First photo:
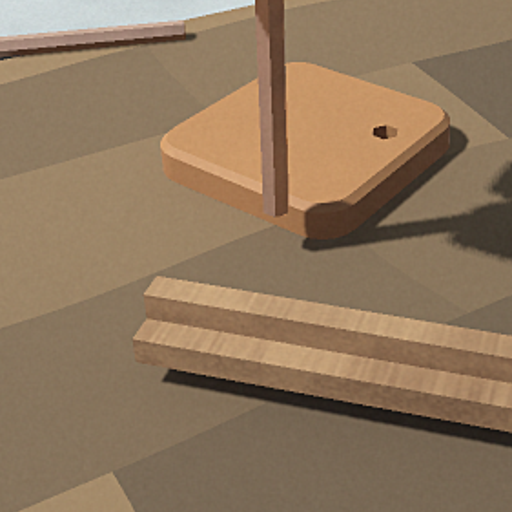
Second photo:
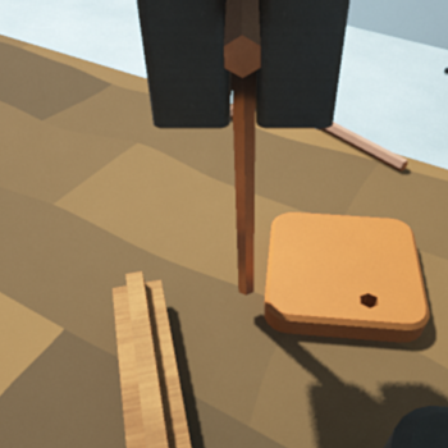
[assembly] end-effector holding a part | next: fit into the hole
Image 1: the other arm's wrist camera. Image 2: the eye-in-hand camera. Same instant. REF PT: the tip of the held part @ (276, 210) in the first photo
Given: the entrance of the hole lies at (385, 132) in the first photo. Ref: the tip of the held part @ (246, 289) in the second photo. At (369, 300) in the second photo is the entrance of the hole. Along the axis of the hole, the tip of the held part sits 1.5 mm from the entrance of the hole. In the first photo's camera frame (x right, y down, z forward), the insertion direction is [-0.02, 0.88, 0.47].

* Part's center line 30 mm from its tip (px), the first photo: (271, 61)
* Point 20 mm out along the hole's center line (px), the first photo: (385, 43)
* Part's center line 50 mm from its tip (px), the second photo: (244, 130)
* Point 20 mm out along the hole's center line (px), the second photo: (385, 249)
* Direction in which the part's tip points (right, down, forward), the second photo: [0.01, 0.61, 0.80]
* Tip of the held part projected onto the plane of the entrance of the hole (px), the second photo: (246, 292)
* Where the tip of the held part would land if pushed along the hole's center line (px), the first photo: (276, 216)

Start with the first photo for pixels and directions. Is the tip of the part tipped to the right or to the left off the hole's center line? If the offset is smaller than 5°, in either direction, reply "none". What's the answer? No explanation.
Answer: none

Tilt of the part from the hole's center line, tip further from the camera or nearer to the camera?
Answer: Further

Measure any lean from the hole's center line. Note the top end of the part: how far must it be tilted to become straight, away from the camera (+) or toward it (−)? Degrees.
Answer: 1.8°

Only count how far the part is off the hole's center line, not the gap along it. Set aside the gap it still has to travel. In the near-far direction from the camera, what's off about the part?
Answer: It's too near the camera.

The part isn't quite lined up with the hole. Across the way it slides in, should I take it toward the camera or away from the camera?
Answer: away

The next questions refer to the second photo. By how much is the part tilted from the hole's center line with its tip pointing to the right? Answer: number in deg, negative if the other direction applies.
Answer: 0.3
